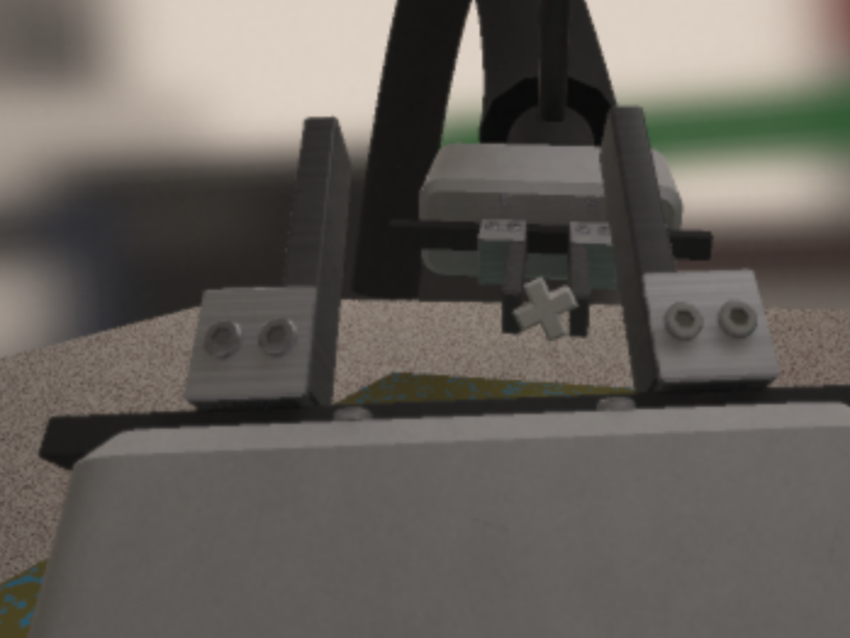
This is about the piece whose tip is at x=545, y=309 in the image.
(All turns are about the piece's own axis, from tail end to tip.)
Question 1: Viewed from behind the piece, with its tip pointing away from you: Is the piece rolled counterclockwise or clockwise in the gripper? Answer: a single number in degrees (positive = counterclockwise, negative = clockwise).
-26.7

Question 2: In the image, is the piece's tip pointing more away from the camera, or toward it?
Toward

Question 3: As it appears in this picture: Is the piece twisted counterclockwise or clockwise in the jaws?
Counterclockwise

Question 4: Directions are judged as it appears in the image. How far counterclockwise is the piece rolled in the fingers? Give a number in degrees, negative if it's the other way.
26.7
